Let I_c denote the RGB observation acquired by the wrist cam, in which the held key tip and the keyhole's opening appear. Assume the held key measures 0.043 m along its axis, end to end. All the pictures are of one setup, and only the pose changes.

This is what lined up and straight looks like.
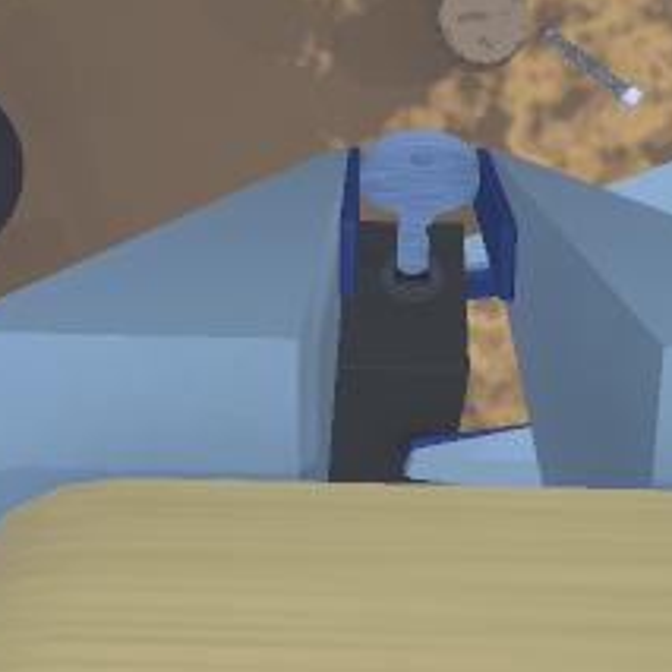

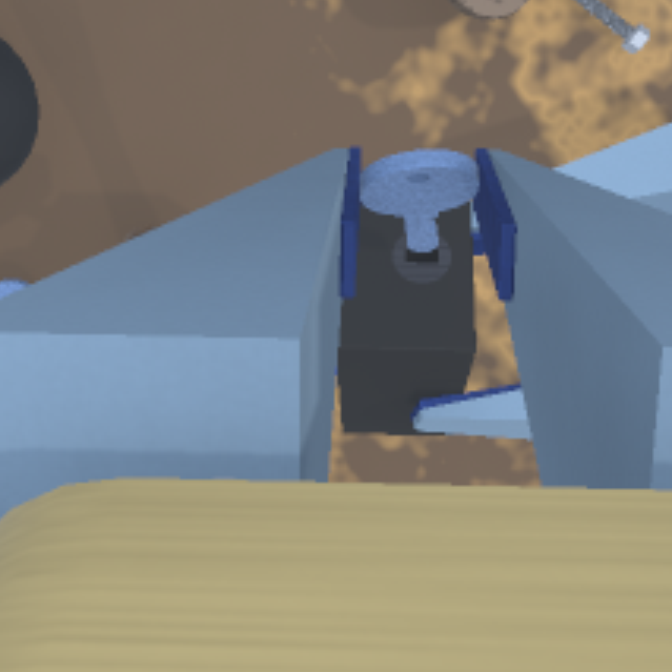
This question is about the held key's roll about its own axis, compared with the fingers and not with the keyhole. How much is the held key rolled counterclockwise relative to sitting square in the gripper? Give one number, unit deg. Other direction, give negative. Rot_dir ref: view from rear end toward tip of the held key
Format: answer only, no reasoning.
6
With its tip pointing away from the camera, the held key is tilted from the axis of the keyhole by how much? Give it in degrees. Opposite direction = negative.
4

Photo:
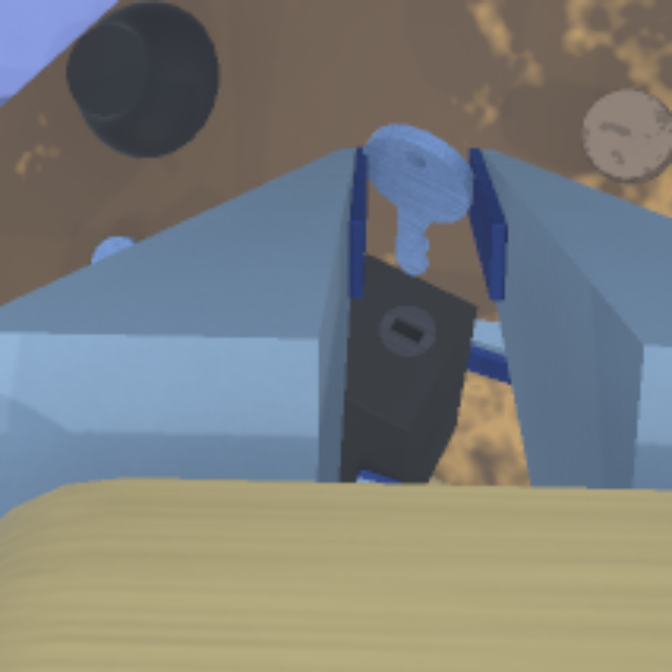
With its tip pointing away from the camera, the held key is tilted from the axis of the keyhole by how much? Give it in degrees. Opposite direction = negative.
0

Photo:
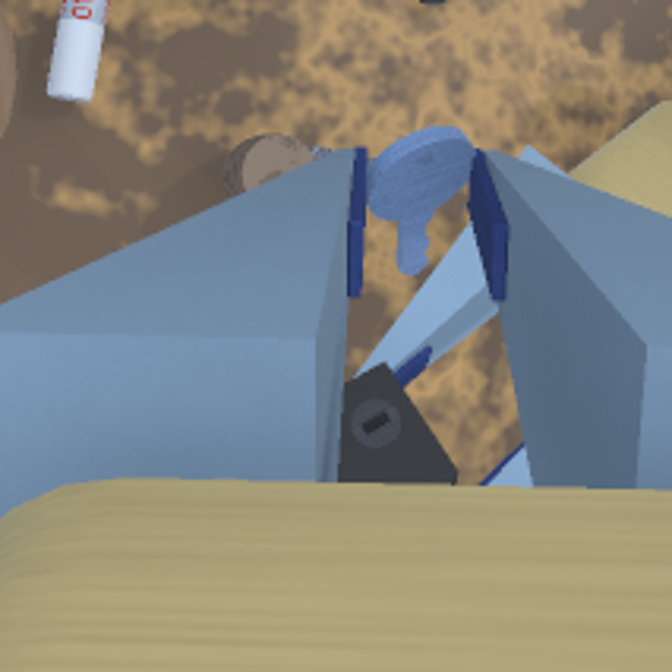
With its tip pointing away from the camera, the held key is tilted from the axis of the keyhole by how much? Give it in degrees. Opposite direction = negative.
0

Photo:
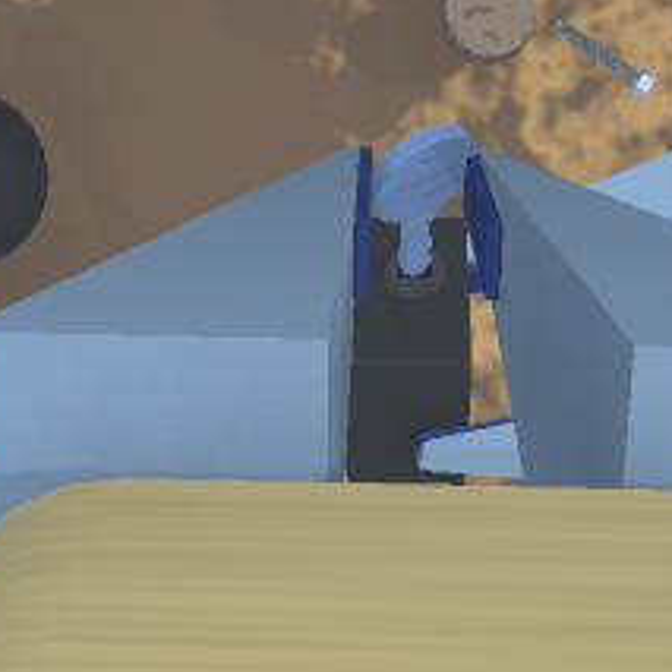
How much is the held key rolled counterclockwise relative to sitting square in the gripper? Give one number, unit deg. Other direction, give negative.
31
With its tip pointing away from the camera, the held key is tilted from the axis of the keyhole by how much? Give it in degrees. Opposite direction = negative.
0

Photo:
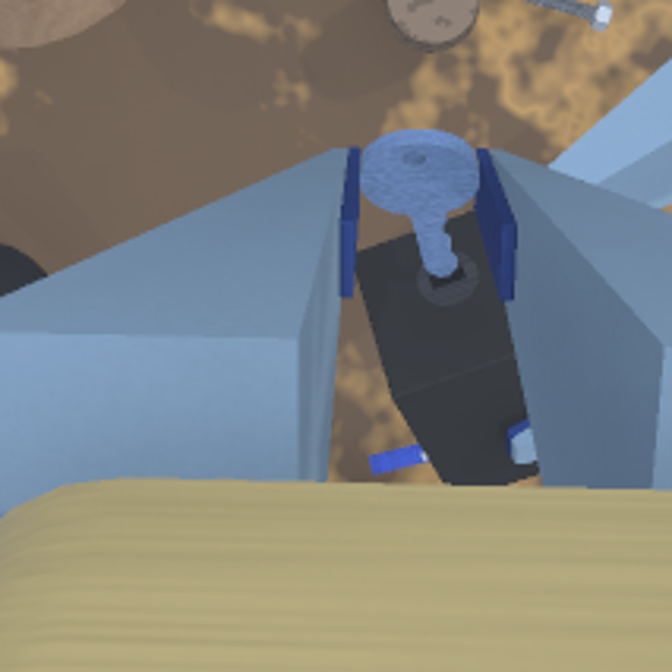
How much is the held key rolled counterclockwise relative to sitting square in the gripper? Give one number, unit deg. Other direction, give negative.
-1
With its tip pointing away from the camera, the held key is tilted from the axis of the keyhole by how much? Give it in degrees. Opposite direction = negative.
-3

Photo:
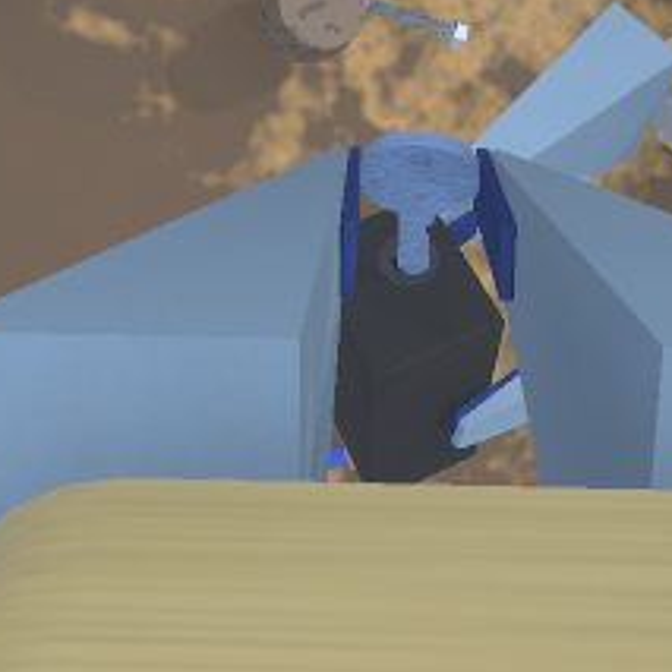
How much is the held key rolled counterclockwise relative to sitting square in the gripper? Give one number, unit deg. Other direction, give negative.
-3
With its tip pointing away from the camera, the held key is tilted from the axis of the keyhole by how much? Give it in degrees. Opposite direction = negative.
0
